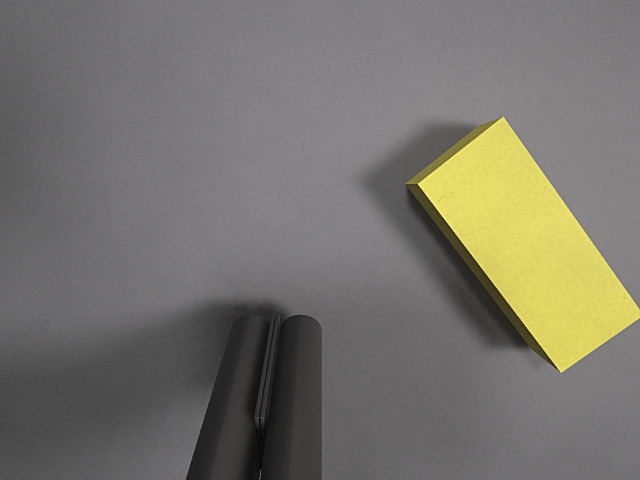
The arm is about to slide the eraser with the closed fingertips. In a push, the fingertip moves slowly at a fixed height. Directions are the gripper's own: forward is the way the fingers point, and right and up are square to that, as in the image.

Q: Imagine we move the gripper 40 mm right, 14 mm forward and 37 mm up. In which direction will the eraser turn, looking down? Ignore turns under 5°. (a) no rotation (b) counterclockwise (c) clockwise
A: c

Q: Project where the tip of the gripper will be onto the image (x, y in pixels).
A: [459, 172]
